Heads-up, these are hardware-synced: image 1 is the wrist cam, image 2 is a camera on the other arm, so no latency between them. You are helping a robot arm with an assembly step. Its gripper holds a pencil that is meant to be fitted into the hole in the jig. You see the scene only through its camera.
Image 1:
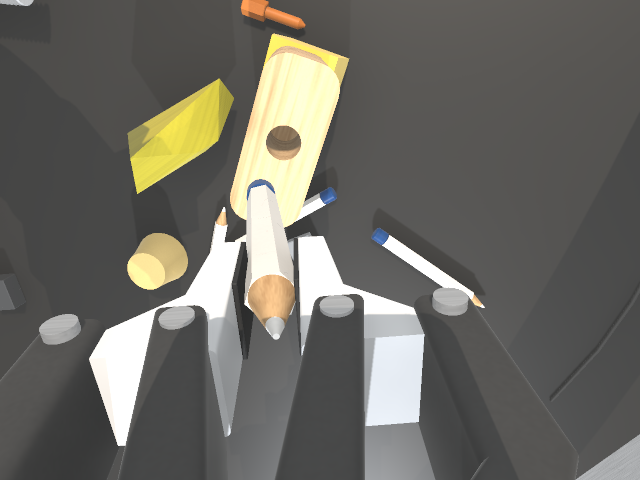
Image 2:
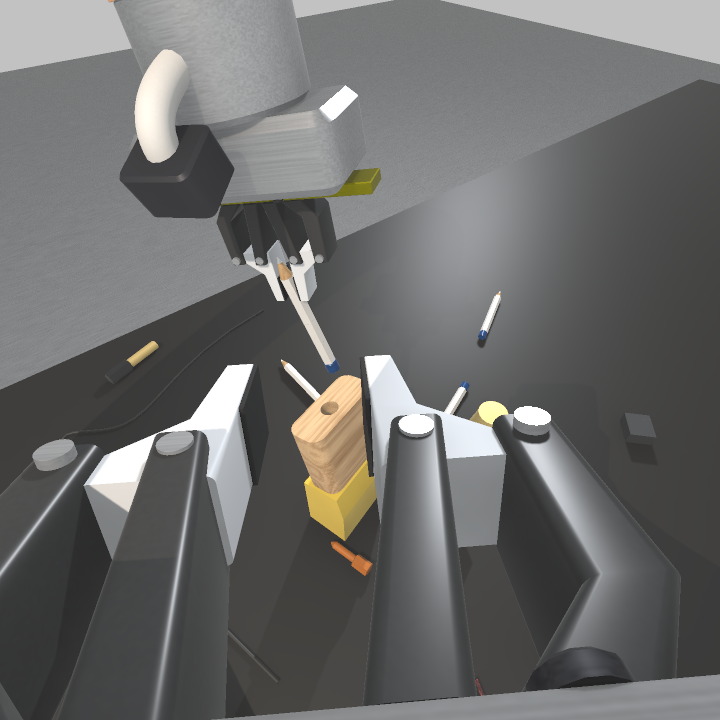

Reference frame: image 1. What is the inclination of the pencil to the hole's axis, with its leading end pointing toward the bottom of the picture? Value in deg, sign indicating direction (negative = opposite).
+7
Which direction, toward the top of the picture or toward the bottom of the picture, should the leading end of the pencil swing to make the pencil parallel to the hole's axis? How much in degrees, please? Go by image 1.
Up, 7°
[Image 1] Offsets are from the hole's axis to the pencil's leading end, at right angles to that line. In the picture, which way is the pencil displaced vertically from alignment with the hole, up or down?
Down
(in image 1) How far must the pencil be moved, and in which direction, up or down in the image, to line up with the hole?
9 mm up
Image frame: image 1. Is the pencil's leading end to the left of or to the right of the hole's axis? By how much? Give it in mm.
Left, 7 mm
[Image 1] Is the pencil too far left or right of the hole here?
left
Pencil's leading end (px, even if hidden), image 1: (260,192)
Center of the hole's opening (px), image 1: (283,143)
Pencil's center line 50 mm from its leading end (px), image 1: (265,237)
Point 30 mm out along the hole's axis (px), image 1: (282,164)
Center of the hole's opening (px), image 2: (329,408)
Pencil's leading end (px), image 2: (333,369)
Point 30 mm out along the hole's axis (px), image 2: (320,378)
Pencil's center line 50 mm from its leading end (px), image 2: (307,316)
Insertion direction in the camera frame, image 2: [0.18, 0.75, 0.64]
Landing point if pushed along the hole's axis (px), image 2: (342,400)
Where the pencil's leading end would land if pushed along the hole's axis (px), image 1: (265,166)
